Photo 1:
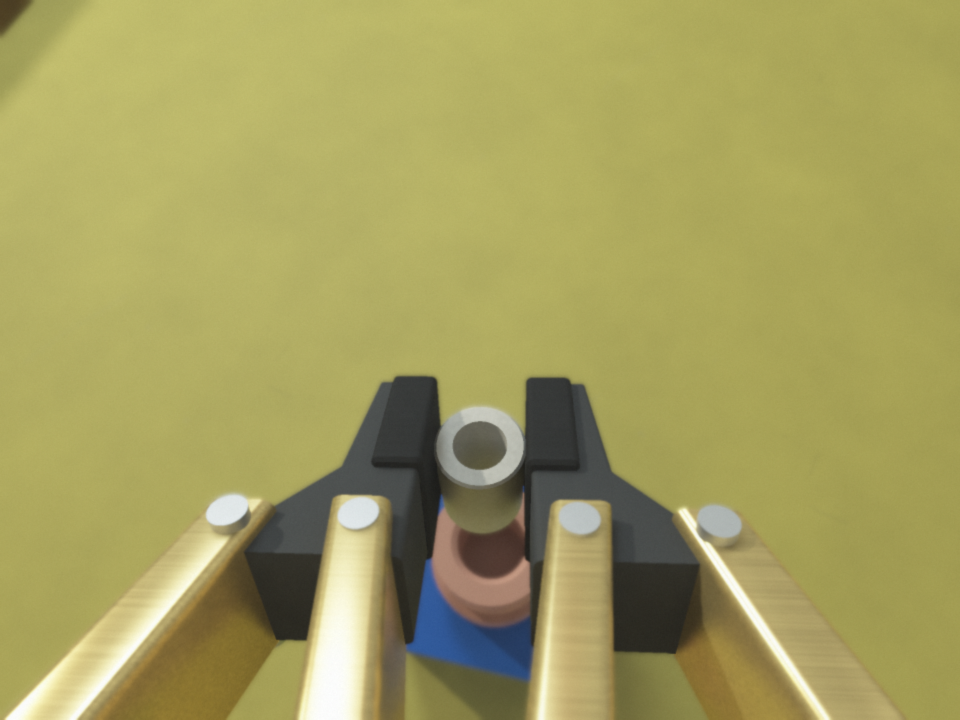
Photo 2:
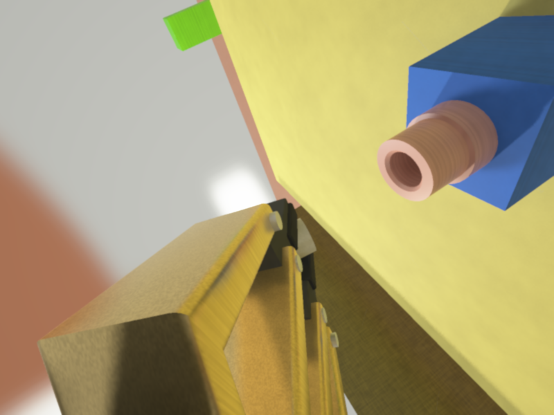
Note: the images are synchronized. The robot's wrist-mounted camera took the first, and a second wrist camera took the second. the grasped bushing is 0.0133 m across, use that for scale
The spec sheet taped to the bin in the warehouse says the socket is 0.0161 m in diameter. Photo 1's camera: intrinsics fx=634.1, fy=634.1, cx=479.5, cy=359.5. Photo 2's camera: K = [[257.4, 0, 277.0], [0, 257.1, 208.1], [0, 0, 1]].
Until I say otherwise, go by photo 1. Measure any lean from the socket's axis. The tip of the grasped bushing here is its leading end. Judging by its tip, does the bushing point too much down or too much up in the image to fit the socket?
down
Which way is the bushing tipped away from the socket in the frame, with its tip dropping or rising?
dropping
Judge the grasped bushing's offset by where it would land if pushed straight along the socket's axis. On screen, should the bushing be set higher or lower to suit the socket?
higher
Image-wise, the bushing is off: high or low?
Low
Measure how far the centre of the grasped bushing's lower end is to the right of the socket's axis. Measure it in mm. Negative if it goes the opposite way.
0.0
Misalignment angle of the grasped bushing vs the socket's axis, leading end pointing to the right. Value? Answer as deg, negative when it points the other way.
-1
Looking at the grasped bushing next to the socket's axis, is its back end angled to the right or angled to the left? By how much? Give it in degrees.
1° right
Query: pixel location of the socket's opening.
x=491, y=541
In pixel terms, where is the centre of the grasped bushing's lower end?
x=482, y=494
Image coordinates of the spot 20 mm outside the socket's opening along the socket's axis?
x=488, y=521
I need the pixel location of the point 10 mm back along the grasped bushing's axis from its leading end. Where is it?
x=481, y=467
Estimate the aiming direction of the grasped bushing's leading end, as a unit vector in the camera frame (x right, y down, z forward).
[0.03, 0.58, 0.81]
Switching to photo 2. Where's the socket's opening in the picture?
x=402, y=171
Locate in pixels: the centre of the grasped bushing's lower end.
x=307, y=234
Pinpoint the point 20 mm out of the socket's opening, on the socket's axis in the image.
x=362, y=196
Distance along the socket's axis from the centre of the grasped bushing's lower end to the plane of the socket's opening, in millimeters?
47.0 mm
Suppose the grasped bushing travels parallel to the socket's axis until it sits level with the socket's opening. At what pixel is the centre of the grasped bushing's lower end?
x=405, y=172
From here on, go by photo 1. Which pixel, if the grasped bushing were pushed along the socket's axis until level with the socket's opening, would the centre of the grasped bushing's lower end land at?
x=491, y=549
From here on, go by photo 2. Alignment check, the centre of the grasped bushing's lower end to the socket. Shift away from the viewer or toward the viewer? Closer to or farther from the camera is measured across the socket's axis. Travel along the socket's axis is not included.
Away
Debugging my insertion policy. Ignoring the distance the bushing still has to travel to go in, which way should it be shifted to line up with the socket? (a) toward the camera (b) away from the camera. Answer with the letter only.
b
